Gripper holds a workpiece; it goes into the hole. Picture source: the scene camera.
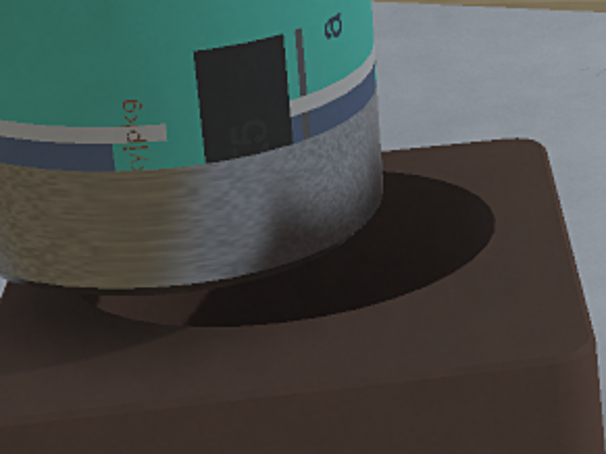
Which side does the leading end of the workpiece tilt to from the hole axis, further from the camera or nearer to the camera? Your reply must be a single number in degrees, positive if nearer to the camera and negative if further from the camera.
-3

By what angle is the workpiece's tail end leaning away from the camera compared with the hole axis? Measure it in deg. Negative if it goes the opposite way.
-3

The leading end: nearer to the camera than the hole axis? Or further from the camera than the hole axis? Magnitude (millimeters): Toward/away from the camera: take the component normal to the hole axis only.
7.1 mm nearer

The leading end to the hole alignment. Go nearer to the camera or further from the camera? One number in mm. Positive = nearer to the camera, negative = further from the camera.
-7.1

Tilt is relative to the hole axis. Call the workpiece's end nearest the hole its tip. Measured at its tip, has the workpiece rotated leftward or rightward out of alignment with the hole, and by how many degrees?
Leftward, 3°

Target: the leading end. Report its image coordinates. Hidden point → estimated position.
(166, 212)

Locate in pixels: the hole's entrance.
(284, 241)

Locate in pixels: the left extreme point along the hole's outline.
(68, 272)

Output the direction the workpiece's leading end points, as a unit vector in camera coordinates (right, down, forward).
[0.00, 0.87, 0.49]

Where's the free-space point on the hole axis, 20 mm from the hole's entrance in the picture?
(263, 110)

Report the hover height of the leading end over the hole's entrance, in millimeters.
9.4

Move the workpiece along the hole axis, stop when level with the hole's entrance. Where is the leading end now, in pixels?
(177, 274)
